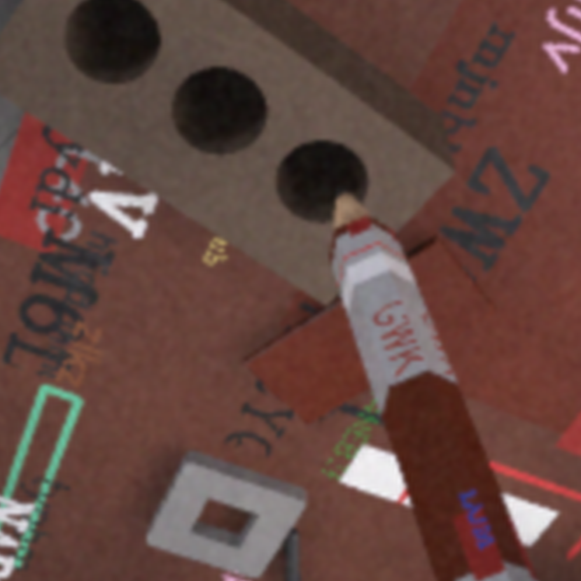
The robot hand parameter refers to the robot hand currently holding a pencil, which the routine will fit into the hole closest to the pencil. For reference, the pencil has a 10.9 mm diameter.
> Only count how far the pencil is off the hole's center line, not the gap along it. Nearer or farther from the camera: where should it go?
farther
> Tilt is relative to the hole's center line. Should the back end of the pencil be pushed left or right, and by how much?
Left, 12°
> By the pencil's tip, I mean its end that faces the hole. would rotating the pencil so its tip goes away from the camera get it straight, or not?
yes
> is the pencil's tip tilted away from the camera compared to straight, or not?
no
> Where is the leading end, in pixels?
[340, 189]
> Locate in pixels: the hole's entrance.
[321, 182]
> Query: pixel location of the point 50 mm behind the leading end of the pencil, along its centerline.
[419, 400]
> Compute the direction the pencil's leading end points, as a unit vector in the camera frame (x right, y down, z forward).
[-0.24, -0.69, 0.68]
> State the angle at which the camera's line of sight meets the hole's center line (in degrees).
27 degrees
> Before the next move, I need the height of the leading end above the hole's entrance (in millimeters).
11.2 mm
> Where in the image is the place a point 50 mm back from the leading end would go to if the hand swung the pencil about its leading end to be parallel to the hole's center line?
[343, 372]
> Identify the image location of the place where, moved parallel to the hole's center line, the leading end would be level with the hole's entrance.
[340, 160]
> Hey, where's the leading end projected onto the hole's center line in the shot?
[321, 212]
